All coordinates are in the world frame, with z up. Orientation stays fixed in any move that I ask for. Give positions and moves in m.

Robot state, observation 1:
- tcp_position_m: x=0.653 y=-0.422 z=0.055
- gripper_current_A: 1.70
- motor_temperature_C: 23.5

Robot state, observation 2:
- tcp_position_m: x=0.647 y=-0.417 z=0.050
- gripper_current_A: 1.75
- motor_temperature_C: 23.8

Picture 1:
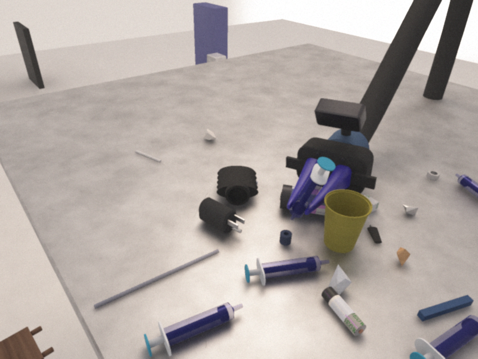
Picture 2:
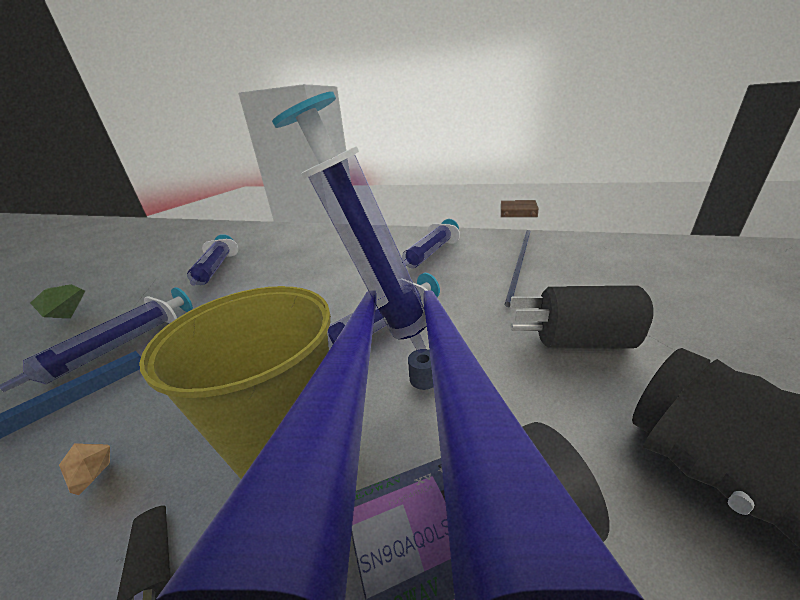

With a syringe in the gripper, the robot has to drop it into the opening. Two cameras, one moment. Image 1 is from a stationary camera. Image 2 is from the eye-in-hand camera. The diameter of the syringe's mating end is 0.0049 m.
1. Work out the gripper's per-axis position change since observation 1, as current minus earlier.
x=-0.006 y=0.005 z=-0.005
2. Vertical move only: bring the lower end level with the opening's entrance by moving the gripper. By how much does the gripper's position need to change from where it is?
x=0.000 y=0.000 z=-0.015
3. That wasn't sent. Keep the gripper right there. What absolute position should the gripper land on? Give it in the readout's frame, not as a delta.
x=0.647 y=-0.417 z=0.050
